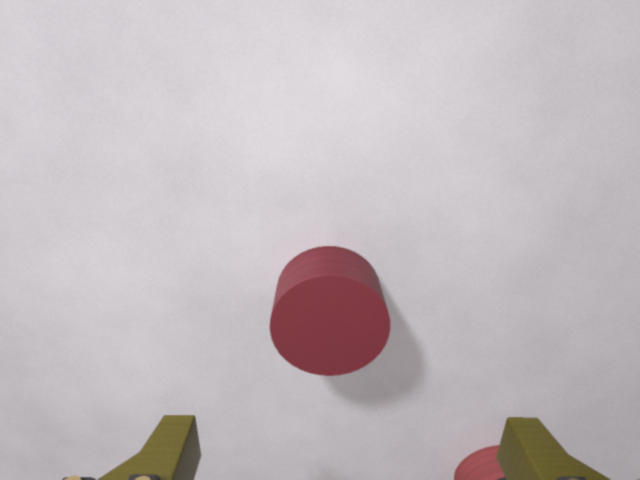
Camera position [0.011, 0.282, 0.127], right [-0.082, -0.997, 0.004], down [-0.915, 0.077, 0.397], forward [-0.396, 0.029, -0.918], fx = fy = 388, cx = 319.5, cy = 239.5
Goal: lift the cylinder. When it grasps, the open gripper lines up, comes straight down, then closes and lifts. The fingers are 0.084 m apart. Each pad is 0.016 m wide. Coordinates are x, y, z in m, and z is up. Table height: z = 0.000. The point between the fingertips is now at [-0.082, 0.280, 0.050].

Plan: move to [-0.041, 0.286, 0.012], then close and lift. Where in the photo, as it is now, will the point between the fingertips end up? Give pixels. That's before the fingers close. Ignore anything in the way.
[317, 248]

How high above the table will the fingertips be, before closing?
0.012 m

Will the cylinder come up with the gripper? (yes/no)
no

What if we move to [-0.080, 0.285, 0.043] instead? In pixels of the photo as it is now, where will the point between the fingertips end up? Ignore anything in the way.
[333, 412]

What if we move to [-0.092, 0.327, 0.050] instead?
[193, 472]

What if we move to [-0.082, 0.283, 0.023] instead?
[336, 369]
